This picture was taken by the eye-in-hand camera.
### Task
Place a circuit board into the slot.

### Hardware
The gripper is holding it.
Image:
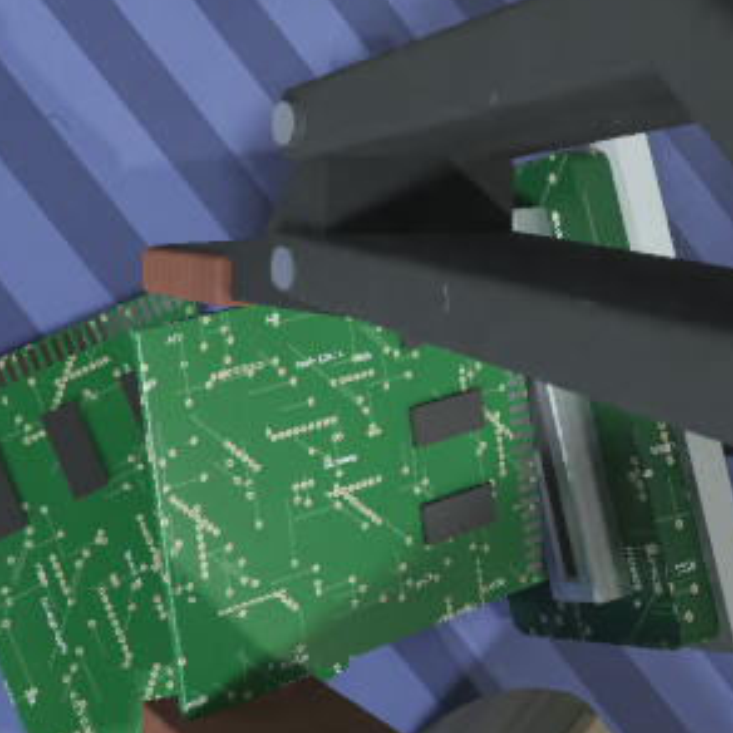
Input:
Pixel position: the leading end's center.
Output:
(525, 412)

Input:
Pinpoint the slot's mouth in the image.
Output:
(530, 404)

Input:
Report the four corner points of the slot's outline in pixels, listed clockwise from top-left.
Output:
(489, 239), (500, 236), (575, 578), (563, 578)

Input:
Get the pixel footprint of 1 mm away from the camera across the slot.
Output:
4.6

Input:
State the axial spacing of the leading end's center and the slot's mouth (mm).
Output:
3.1

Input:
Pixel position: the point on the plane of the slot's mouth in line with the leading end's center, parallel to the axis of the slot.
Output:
(541, 409)

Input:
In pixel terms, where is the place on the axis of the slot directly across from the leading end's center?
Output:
(515, 407)

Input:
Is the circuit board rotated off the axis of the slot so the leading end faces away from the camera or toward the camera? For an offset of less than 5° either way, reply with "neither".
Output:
neither

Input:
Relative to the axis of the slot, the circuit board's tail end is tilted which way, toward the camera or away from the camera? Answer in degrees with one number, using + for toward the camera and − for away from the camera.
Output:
2

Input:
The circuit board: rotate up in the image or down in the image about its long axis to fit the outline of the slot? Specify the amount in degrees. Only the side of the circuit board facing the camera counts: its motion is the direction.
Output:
13° up

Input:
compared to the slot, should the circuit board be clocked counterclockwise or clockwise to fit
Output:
counterclockwise

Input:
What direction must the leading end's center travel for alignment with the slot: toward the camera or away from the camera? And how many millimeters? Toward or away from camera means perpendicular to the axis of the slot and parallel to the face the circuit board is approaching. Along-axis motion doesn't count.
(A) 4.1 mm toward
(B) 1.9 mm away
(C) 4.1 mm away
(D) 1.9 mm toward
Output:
B

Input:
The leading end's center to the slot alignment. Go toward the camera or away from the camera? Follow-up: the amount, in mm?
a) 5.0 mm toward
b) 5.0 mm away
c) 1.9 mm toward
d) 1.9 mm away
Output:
d

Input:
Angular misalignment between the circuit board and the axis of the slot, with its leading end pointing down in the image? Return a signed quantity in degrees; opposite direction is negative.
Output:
-5

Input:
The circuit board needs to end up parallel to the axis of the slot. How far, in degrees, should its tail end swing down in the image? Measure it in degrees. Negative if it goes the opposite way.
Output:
-5

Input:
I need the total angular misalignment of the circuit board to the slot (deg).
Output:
5
